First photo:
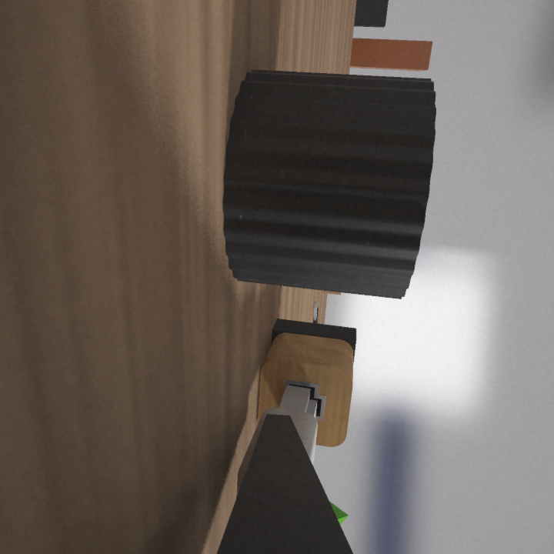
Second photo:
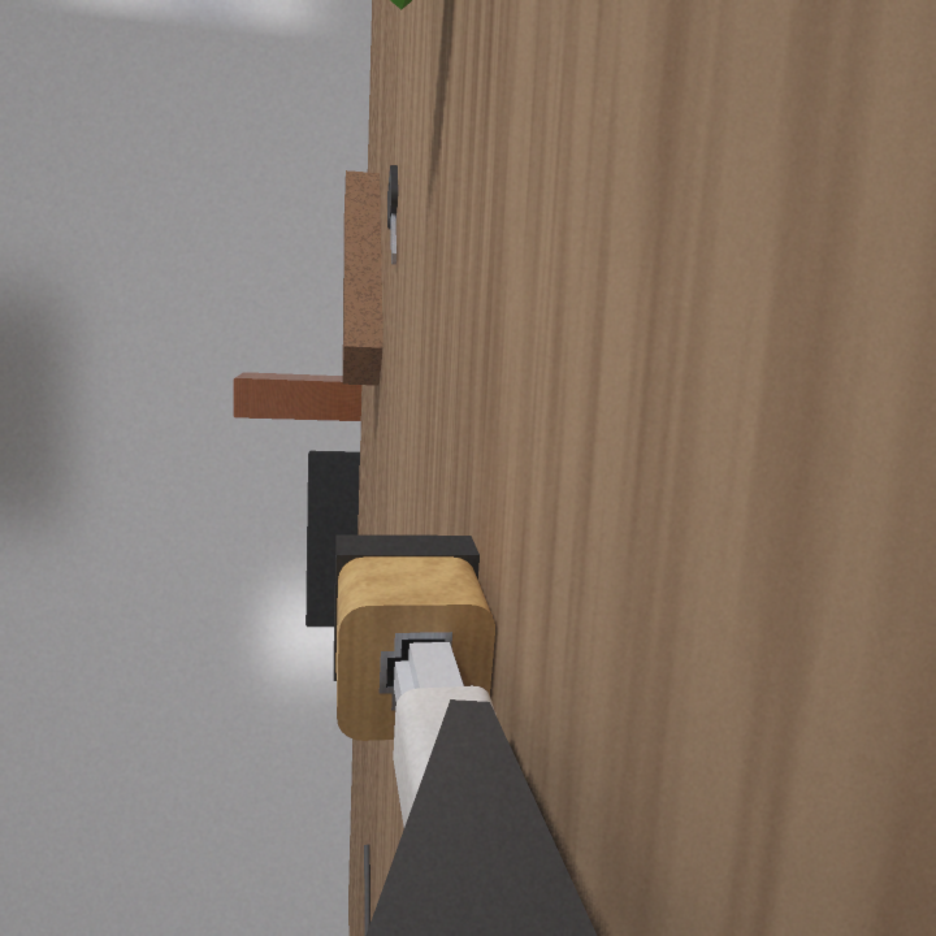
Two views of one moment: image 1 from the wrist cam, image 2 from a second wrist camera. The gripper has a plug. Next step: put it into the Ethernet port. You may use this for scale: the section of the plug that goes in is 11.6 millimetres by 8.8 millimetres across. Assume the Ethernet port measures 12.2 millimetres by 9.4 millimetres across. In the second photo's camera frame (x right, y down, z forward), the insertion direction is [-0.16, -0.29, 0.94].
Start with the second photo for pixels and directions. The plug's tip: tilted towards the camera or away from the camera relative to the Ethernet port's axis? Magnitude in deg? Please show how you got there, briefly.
If it were straight, the plug would be seen about 32° from end-on
It's seen about 33° from end-on
Its rear end leans 33 - 32 = 1° away from the camera, so its tip points towards the camera
So: Towards, 1°

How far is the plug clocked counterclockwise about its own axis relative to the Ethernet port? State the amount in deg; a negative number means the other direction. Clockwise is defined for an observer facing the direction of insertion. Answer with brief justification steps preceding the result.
Across its tip, its midline runs from (400, 673) to (453, 671)
Matched to the Ethernet port, that would run from (400, 673) to (453, 671)
So it's rolled about 0°
So: 0
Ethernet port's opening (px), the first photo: (300, 404)
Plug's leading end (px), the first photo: (297, 405)
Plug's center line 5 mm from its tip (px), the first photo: (294, 414)
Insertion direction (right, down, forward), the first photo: [0.16, -0.27, 0.95]
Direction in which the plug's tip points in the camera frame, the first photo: [0.19, -0.24, 0.95]
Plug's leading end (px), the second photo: (427, 672)
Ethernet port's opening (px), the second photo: (421, 671)
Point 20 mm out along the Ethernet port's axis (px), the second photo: (436, 745)
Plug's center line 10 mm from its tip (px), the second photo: (436, 708)
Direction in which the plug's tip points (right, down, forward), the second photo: [-0.19, -0.31, 0.93]
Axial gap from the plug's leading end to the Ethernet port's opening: 0.4 mm
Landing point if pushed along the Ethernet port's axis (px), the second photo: (427, 671)
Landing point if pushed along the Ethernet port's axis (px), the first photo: (297, 404)
